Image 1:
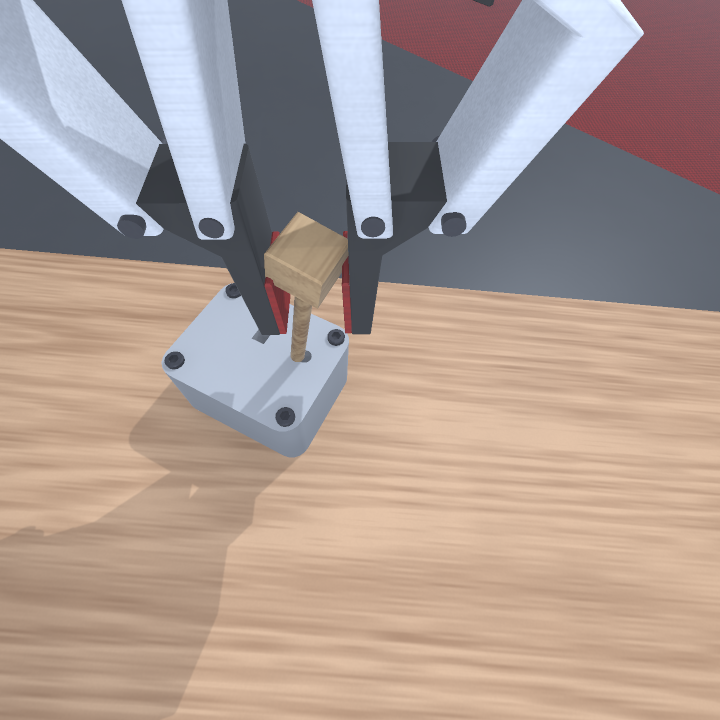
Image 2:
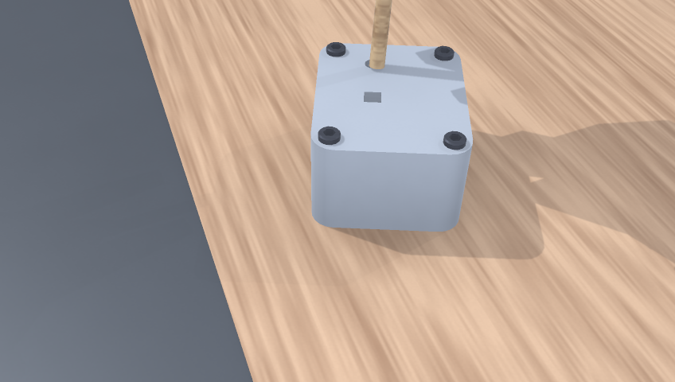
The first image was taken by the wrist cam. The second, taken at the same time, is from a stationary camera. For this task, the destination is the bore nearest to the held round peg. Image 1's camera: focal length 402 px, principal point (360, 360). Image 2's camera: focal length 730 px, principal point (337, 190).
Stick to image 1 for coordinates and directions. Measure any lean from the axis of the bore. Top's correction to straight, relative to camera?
8° away from the camera.
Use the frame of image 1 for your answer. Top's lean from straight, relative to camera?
8° toward the camera.
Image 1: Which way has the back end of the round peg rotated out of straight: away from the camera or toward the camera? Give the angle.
Toward the camera, 8°
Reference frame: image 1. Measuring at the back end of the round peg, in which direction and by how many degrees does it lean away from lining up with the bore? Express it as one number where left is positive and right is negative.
-6°
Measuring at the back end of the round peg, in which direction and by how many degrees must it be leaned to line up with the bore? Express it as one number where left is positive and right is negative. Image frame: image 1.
+6°
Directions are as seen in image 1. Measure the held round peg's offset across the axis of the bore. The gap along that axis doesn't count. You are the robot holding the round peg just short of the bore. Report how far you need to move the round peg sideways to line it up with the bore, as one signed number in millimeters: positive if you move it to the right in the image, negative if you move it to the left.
+2.5 mm
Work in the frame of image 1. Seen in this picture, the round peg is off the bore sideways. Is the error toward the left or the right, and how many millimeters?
Toward the left, 2.5 mm
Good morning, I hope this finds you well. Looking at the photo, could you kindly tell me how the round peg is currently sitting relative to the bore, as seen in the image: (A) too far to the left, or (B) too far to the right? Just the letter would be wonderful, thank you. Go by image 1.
A
